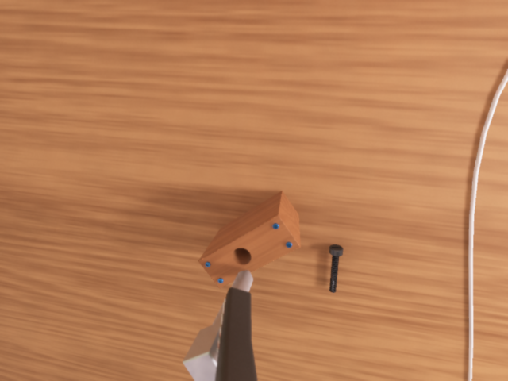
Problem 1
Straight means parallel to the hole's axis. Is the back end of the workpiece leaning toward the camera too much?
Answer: Yes

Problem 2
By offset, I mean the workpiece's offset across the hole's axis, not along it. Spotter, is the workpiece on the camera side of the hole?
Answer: No

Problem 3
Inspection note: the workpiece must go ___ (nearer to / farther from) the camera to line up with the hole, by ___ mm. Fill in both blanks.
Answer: Nearer to, 10.3 mm

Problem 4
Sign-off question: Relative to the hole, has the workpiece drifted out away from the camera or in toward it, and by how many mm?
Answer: Out away from the camera, 10.3 mm

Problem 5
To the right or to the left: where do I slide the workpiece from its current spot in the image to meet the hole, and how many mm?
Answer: To the left, 7.2 mm

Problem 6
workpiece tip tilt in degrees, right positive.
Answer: 4
